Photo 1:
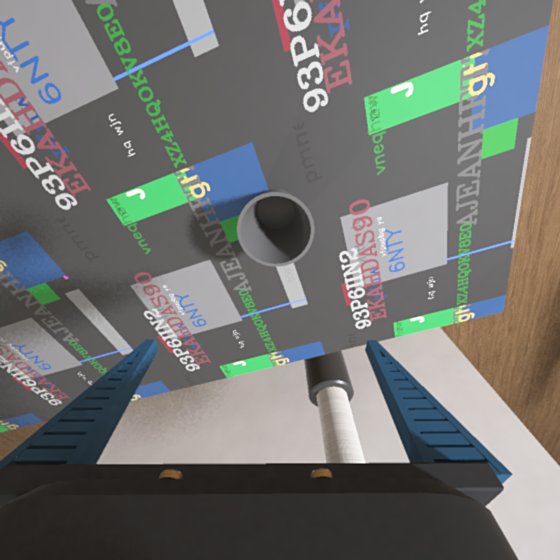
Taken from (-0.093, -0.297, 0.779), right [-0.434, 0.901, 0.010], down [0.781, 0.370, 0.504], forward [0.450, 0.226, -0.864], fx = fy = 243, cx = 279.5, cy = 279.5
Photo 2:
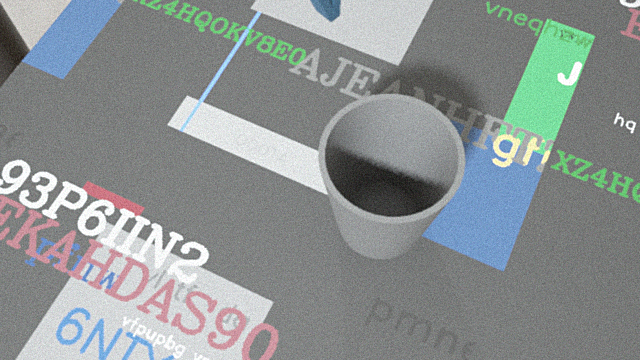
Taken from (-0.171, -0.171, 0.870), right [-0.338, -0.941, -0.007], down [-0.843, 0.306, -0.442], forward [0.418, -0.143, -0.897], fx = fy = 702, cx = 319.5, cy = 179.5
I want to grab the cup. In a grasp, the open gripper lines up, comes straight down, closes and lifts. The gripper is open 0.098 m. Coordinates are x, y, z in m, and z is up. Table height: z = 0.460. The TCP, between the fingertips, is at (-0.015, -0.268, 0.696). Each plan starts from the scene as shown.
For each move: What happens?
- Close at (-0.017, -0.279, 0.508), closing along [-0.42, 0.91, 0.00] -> A finger hits the cup on the way in.
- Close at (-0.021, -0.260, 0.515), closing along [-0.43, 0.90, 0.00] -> It's held firmly, and lifts cleanly.
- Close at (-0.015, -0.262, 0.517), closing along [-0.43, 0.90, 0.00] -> It's held firmly, and lifts cleanly.
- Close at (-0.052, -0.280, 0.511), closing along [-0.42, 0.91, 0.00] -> It slips out as the fingers close.
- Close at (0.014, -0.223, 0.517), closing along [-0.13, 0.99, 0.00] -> A finger hits the cup on the way in.
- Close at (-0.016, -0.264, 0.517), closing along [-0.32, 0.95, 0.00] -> It's held firmly, and lifts cleanly.
